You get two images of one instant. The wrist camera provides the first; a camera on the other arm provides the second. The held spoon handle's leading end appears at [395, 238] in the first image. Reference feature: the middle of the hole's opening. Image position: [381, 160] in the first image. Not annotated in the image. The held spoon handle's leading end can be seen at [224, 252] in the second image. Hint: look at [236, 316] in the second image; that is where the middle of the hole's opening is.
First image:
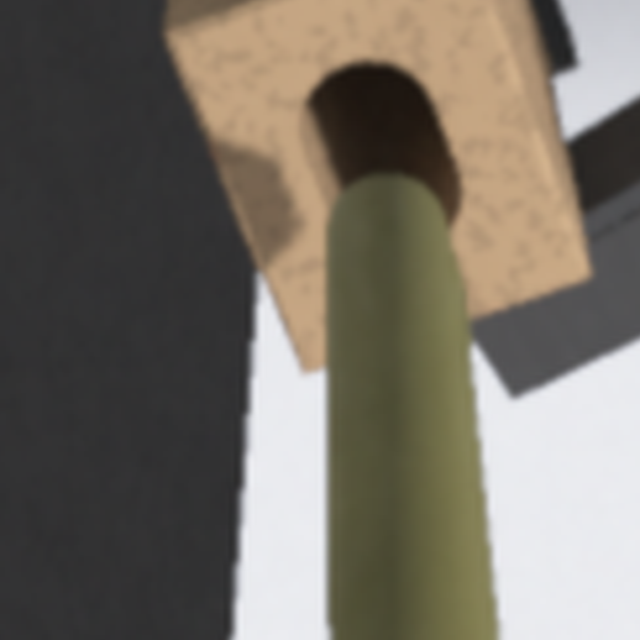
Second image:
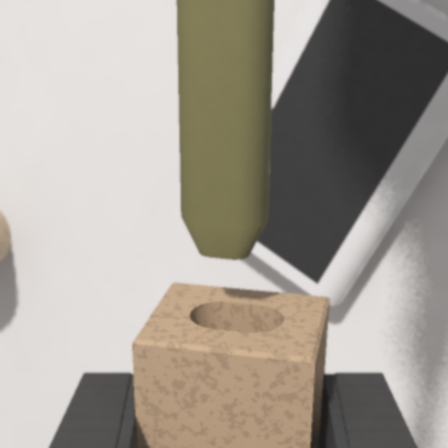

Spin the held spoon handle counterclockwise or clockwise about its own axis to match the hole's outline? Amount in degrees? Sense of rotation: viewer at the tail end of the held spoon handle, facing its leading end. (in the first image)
4° counterclockwise
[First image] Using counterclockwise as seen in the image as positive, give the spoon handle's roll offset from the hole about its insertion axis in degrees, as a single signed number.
-4
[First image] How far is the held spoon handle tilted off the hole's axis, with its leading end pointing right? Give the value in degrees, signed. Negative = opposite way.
0
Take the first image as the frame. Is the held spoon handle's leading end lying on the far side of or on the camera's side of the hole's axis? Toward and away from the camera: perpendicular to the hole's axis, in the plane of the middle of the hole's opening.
far side
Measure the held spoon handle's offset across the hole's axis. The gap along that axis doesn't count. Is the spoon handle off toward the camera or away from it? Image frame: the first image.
away
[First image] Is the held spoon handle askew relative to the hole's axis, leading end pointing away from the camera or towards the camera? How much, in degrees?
0°
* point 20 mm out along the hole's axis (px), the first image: [388, 308]
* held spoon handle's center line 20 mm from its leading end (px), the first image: [403, 400]
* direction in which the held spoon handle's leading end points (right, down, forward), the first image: [-0.01, -0.48, 0.87]
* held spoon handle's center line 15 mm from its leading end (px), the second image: [224, 111]
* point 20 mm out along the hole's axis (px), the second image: [238, 137]
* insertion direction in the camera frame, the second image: [-0.01, 0.90, 0.44]
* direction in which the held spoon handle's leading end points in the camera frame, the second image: [-0.01, 0.90, 0.44]
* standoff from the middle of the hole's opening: 7.5 mm
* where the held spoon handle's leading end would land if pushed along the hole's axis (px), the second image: [224, 315]
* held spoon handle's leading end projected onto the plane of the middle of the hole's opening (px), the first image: [392, 185]
